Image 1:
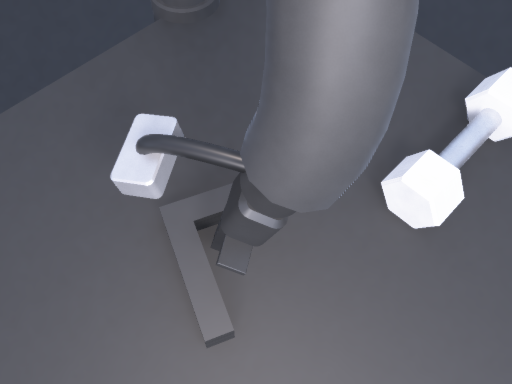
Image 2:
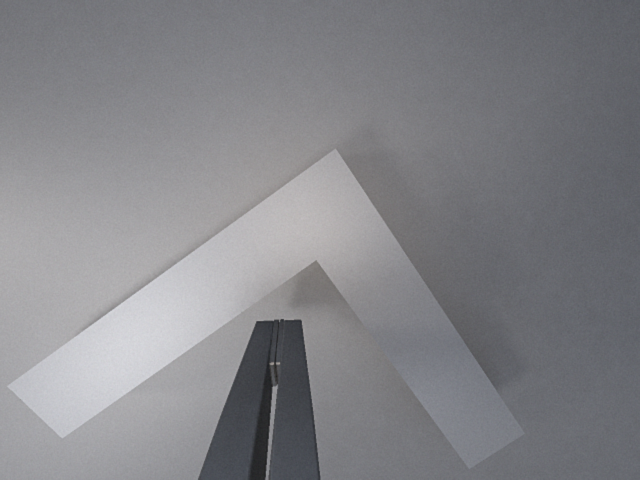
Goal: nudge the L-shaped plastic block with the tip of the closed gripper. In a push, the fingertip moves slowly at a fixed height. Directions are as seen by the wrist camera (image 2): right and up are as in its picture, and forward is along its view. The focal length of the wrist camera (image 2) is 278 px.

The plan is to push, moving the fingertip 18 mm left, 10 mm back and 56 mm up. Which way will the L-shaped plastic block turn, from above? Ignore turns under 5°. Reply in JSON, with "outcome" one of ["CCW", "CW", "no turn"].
{"outcome": "CW"}

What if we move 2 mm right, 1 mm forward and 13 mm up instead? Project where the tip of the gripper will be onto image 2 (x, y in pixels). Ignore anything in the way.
[285, 294]

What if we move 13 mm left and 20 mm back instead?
[228, 352]
